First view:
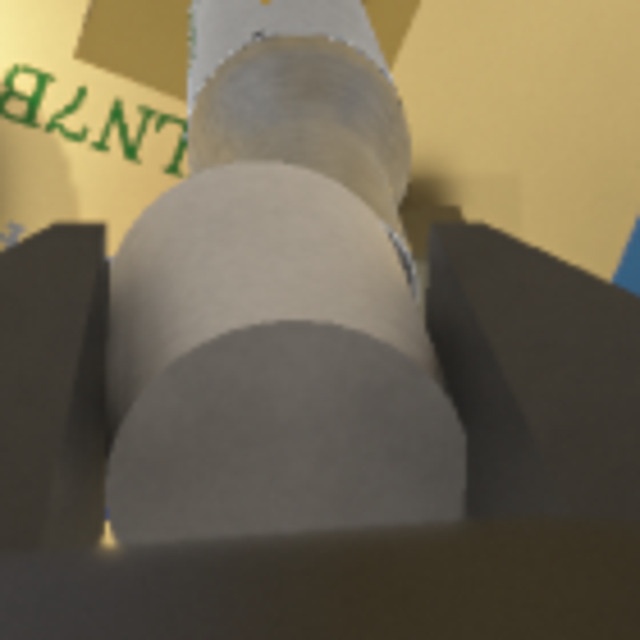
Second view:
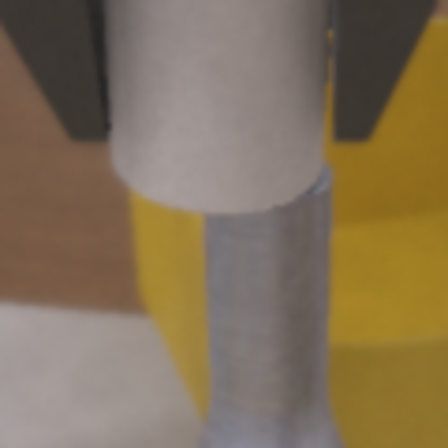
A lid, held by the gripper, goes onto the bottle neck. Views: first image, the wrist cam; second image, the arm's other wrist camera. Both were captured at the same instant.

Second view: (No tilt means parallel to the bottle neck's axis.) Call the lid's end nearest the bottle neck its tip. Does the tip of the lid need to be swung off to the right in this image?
Yes.
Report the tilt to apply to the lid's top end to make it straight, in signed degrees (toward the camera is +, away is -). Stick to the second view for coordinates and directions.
-4°
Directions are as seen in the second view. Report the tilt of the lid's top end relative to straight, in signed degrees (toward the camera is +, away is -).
+4°
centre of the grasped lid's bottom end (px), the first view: [254, 301]
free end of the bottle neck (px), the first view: [324, 294]
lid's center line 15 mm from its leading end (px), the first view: [276, 419]
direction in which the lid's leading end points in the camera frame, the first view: [-0.05, -0.25, 0.97]
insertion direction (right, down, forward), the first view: [0.00, -0.18, 0.98]
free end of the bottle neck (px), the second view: [266, 171]
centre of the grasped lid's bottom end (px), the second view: [217, 161]
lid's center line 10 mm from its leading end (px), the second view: [218, 31]
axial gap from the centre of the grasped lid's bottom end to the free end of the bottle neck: 0.9 mm
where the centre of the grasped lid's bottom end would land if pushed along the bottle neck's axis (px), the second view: [217, 172]
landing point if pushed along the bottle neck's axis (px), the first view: [254, 296]
